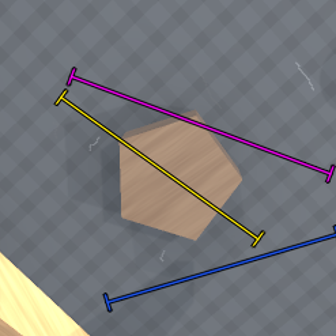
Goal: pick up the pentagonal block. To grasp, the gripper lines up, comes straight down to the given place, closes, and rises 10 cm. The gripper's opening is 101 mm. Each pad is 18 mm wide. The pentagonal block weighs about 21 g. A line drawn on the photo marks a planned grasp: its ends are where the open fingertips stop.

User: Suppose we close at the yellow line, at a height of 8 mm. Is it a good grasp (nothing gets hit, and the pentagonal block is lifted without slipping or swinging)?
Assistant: Yes.
